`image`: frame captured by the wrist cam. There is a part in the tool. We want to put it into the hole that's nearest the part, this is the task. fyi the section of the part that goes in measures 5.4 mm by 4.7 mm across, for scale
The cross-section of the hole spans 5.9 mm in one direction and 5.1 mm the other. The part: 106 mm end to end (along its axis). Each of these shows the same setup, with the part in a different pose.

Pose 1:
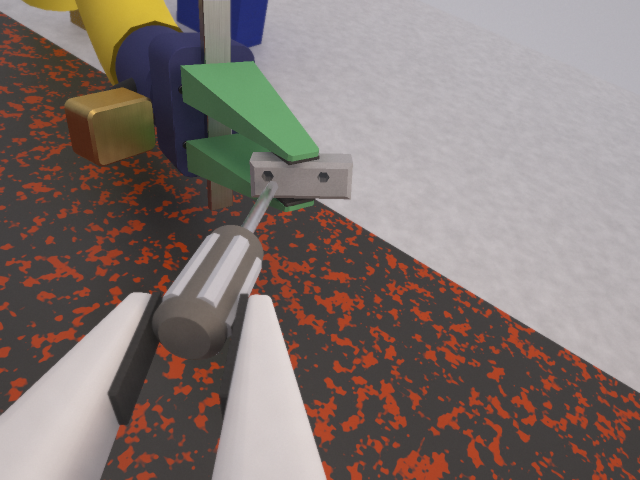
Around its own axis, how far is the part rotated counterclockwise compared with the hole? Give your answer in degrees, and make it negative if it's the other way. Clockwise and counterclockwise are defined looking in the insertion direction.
-8
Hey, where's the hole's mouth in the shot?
[267, 176]

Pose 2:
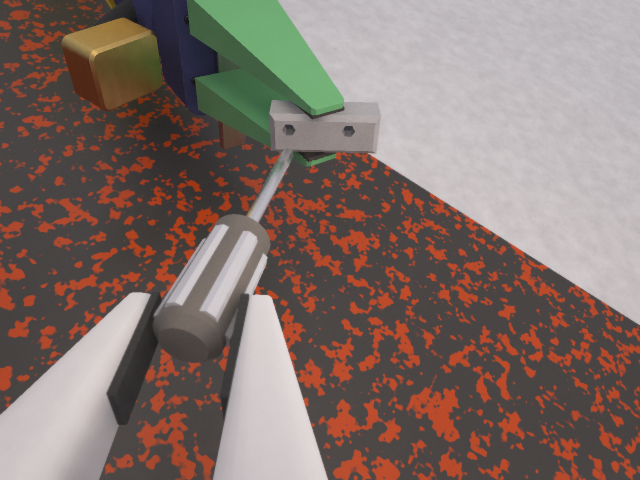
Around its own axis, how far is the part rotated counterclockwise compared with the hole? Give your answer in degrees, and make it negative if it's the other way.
-16
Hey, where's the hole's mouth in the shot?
[288, 130]
